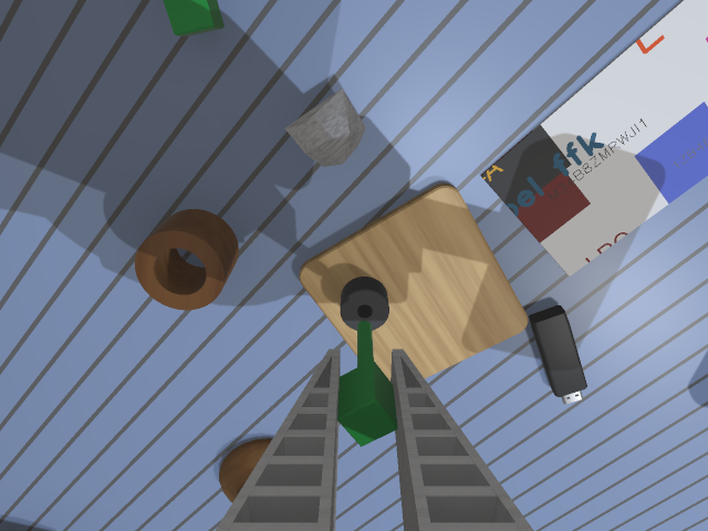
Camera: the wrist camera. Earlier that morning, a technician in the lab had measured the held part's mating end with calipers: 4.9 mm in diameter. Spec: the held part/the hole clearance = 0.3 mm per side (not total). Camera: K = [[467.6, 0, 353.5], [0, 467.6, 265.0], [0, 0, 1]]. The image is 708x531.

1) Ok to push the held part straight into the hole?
Yes. It's lined up and straight, so push it straight in.

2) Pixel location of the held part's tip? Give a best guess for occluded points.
[364, 326]

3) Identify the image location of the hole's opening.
[364, 311]

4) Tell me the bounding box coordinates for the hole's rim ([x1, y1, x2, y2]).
[356, 304, 372, 318]

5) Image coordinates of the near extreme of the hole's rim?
[364, 304]

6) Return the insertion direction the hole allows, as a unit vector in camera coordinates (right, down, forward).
[0.00, -0.43, 0.90]

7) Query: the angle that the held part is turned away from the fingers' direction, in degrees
0.0 degrees

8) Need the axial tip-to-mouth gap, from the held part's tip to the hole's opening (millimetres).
9.6 mm

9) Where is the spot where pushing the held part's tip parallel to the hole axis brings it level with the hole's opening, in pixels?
[363, 311]
